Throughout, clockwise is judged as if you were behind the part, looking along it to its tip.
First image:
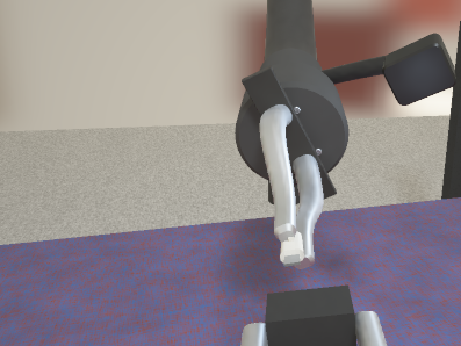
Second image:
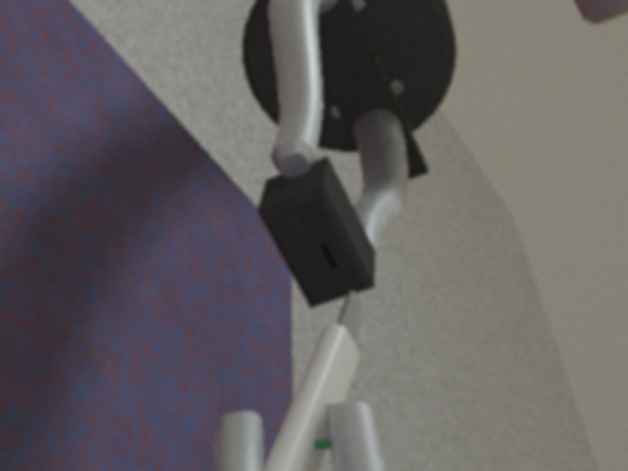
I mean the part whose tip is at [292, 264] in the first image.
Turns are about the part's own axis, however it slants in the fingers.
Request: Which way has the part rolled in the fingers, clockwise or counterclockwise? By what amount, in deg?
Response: counterclockwise, 21°

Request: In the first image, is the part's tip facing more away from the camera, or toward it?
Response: toward
